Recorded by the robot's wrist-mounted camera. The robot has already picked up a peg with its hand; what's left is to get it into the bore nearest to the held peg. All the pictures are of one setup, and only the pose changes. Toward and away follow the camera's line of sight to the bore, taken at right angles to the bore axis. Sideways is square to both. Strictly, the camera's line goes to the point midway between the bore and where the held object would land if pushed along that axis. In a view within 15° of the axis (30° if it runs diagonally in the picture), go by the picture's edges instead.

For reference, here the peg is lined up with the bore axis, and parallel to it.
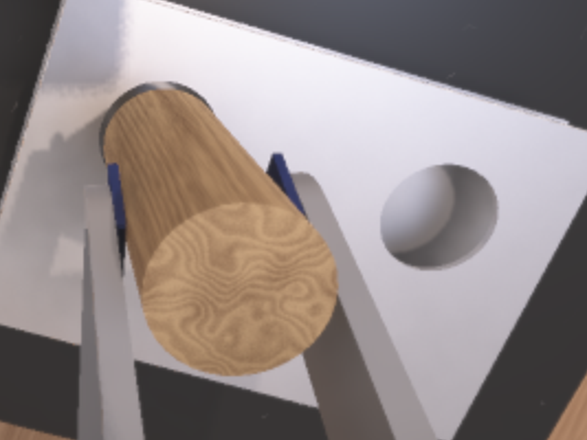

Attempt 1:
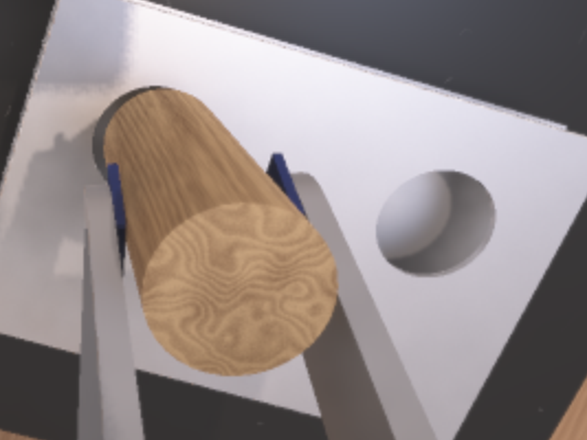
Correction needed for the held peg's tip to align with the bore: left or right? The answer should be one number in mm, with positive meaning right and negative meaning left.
-2.1
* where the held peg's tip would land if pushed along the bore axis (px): [160, 141]
